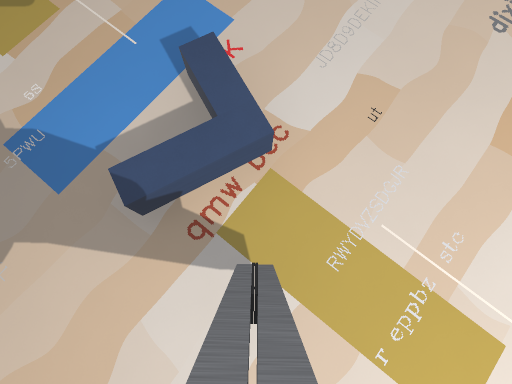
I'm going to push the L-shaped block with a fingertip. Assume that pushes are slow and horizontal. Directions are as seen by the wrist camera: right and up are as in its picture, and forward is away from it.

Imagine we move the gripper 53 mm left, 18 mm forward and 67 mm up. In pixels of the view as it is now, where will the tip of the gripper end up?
[150, 133]

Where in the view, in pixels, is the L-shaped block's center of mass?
[205, 130]

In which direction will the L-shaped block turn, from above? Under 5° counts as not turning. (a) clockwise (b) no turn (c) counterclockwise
a
